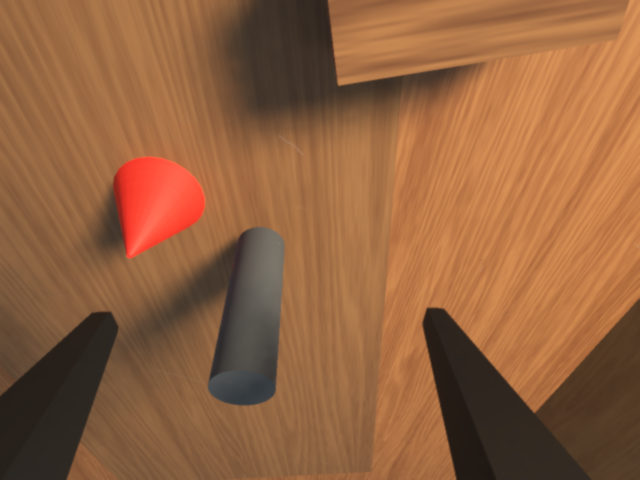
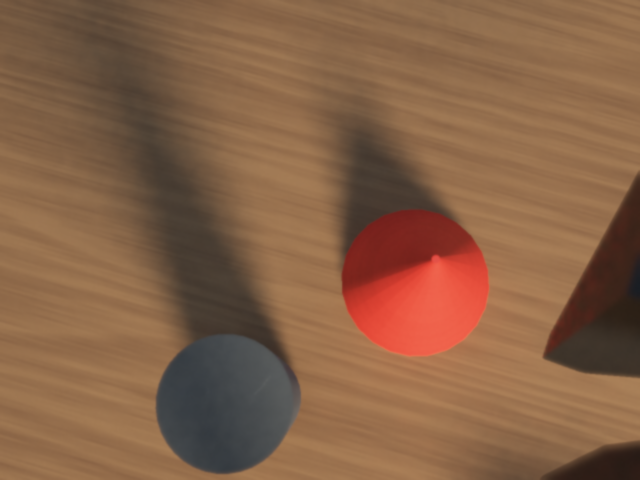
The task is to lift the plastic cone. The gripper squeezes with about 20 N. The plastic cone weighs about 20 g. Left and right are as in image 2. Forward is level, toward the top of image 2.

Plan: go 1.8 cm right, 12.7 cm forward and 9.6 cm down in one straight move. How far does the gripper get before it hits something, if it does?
About 12.1 cm
